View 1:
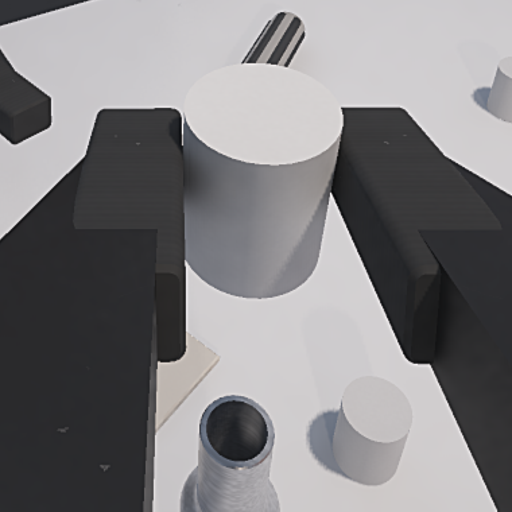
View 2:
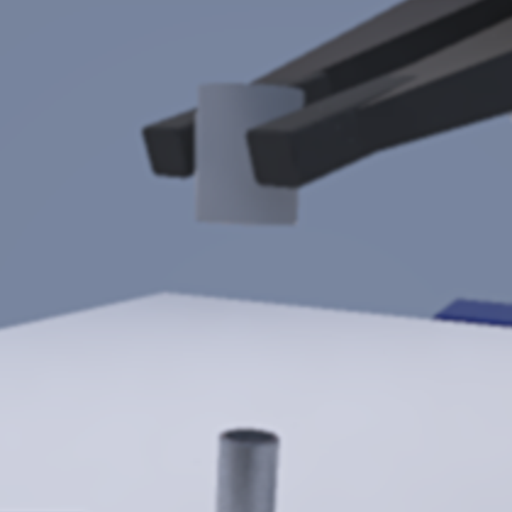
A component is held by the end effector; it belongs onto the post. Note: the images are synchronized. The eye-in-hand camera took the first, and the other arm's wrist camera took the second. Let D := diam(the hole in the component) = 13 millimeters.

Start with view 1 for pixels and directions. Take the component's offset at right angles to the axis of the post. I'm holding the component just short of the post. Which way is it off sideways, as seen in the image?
Left.

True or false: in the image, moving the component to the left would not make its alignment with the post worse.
False

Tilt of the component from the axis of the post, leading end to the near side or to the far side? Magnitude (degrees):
0°

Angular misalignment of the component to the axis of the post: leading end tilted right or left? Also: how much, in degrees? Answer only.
left, 1°

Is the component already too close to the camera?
No

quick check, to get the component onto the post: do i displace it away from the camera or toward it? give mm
toward the camera, 3 mm
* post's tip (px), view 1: (236, 430)
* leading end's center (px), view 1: (249, 241)
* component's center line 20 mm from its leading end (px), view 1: (261, 123)
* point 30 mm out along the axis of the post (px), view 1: (248, 307)
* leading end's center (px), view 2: (246, 222)
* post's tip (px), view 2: (249, 435)
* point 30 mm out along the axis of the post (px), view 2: (257, 274)
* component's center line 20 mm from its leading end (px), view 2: (250, 101)
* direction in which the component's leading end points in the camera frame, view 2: [-0.05, 0.97, 0.24]
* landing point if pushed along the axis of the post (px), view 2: (235, 438)
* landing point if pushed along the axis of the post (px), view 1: (234, 408)
